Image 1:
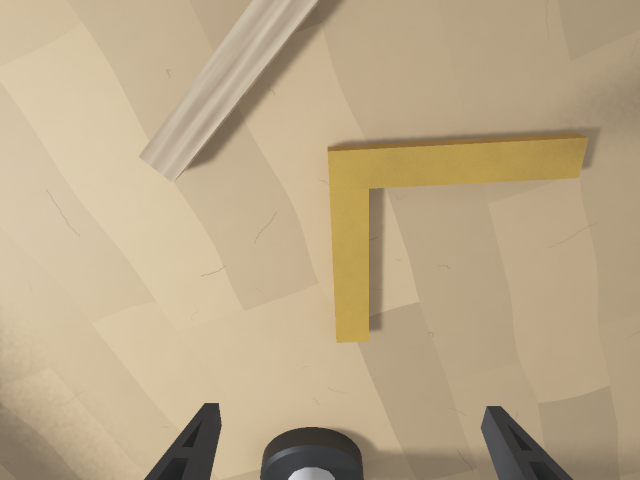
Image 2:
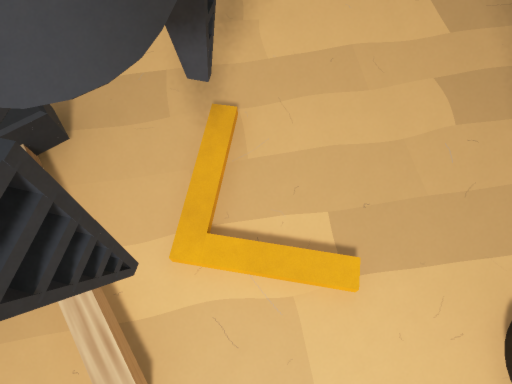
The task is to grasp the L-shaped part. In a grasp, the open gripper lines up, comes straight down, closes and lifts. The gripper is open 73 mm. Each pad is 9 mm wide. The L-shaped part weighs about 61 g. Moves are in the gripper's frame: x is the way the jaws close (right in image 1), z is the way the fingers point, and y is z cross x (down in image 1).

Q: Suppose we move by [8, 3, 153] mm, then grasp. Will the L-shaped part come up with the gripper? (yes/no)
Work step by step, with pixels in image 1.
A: Open fingertips: [289, 210] and [407, 212]
Their height above the table: 5 mm
Way in: clear.
The fingers overlap it by 6 mm from their tips.
Width at the pads: 23 mm
Once gripped, the pads press on it head-on.
Weight: about 61 g
Center of mass: [403, 213], 34 mm horizontally from the middle of where it's gripped
The pads can hold that.
Answer: yes
